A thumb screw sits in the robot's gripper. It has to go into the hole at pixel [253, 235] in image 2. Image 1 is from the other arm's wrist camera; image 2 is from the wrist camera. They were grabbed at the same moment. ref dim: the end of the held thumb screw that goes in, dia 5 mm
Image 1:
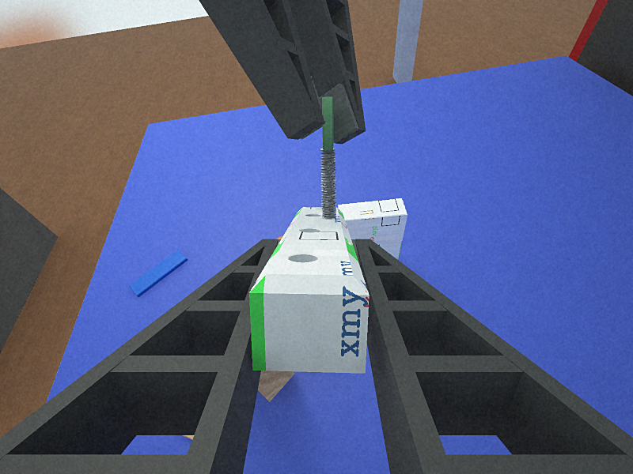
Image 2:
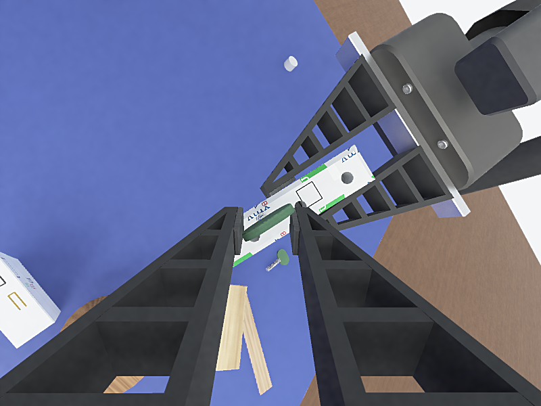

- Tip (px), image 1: (329, 217)
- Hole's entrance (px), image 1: (313, 215)
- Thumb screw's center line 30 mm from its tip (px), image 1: (327, 122)
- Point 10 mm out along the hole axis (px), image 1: (313, 187)
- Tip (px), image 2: (261, 217)
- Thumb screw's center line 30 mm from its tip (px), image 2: (268, 221)
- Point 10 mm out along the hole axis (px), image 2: (252, 239)
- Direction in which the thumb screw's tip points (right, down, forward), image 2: [-0.12, 0.01, 0.99]
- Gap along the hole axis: 0.4 mm
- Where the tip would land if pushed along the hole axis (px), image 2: (261, 217)
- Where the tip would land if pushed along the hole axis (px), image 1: (329, 218)
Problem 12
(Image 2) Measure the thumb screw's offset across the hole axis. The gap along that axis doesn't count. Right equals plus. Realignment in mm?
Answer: -3.4 mm
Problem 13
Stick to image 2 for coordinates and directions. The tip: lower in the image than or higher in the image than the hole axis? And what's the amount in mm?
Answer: Higher, 8.5 mm
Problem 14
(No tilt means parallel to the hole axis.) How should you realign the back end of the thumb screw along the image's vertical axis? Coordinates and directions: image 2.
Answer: Tilt it down
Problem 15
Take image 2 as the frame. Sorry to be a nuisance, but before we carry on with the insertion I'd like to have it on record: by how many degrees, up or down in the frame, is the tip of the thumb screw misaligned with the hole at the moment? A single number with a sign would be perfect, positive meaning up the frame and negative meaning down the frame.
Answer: -1.8°
